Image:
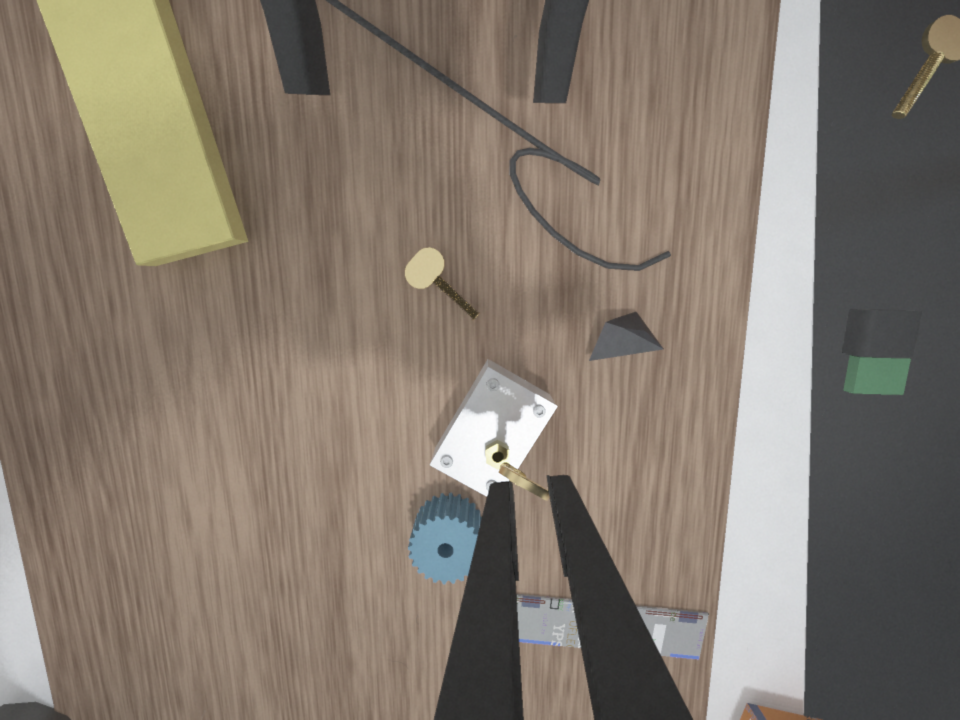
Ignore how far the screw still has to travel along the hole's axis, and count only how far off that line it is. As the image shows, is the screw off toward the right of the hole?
Yes
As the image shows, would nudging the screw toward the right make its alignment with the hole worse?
Yes
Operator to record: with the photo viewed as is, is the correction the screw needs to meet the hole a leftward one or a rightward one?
Leftward
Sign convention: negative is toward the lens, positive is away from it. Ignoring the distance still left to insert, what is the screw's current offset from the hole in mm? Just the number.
2.1
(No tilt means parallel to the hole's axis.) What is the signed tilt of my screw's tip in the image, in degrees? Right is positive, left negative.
-10.6°
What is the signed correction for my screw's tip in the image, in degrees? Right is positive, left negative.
10.6°
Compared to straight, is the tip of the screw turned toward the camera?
No
